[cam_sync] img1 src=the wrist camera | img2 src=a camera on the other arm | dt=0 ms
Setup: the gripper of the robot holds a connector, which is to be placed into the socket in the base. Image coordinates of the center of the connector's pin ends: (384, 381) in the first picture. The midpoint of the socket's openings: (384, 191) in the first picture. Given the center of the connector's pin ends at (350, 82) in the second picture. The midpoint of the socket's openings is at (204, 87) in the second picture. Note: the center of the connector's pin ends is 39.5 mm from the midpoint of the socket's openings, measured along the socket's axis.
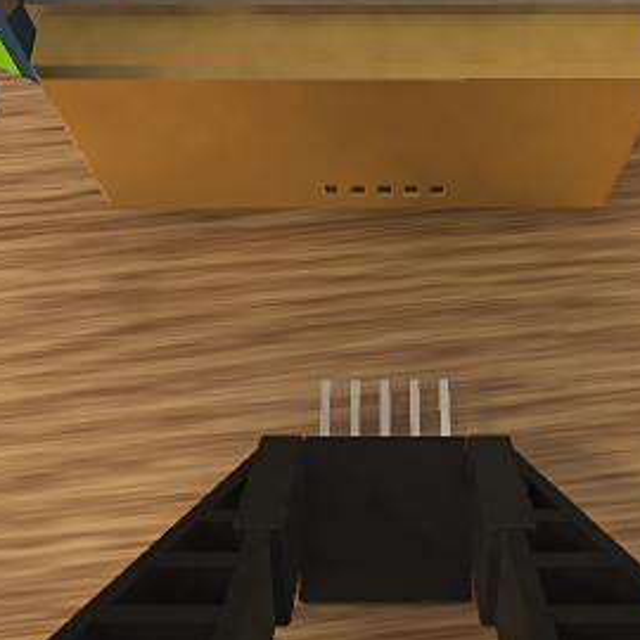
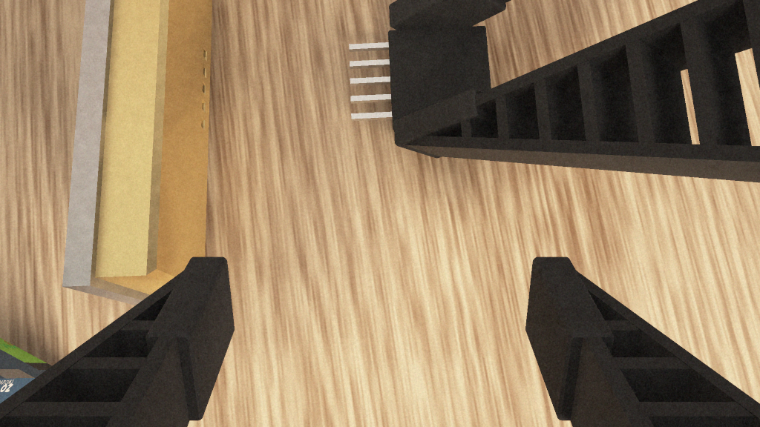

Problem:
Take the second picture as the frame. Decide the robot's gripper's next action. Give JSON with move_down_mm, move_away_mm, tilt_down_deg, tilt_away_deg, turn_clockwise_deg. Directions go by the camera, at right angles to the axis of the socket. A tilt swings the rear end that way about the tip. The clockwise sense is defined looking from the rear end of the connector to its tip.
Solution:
{"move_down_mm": -0.2, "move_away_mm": -0.4, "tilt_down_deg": 0, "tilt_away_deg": 0, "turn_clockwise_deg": 0}

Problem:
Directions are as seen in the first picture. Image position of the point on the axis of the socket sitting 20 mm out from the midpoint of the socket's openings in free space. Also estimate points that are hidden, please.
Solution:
(384, 281)

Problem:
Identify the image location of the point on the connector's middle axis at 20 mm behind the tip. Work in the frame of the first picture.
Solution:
(385, 494)

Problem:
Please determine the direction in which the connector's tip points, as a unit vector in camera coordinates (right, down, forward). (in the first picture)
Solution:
[-0.01, -0.93, 0.38]

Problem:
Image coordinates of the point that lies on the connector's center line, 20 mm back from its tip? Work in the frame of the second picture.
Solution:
(424, 78)

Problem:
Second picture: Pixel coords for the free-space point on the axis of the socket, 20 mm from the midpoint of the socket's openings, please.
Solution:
(278, 84)

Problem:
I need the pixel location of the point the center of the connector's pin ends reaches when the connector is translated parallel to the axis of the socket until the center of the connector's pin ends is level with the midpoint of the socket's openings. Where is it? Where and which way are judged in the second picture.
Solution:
(204, 88)

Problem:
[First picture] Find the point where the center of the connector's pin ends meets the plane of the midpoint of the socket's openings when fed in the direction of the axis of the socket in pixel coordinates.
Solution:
(384, 192)
